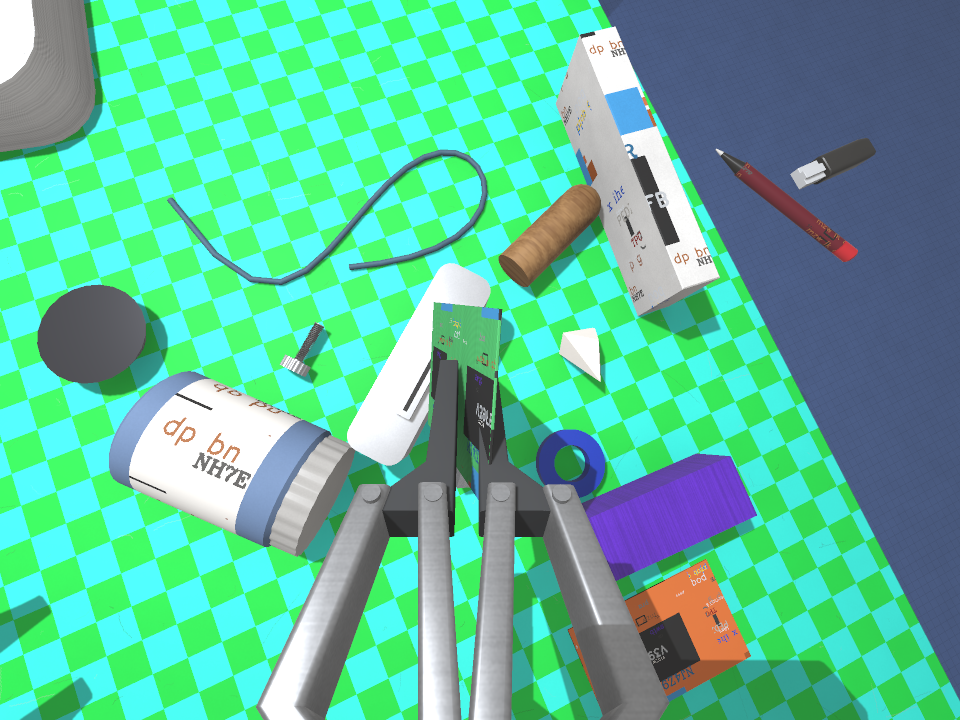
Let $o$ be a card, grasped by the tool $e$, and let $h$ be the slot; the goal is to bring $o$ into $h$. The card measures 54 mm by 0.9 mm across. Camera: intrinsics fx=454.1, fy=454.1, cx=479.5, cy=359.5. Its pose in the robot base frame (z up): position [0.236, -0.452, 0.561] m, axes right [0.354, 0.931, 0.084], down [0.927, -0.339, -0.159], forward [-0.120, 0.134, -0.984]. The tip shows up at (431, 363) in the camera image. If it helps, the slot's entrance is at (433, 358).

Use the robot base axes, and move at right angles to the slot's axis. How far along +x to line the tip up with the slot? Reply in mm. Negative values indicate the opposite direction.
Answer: -4.0
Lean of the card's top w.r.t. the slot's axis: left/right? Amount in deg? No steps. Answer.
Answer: 12° right
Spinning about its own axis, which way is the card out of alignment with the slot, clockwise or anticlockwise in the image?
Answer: It's out anticlockwise.
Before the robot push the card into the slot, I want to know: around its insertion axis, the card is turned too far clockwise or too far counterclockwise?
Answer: Too far counterclockwise
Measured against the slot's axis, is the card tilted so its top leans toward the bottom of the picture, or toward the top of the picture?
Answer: down
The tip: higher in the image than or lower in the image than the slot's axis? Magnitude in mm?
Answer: 4.5 mm lower
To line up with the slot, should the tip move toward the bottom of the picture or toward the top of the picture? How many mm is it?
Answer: 4.5 mm up
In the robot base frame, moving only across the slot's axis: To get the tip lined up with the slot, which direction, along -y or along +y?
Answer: +y
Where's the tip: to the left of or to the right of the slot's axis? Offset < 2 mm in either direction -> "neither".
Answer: neither
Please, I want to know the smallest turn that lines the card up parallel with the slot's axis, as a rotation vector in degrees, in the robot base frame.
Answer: [6, -20, 0]
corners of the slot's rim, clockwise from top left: (458, 307), (462, 309), (407, 411), (403, 409)
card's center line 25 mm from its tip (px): (443, 373)
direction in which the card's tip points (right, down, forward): [-0.29, -0.14, 0.95]
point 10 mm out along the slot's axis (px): (433, 354)
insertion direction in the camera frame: [-0.08, 0.16, 0.98]
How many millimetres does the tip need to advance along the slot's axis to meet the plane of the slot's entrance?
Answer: Unclear from nearly end-on: probably 0 to 19 mm. A side view would help.
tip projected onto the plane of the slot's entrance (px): (432, 367)
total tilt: 21°
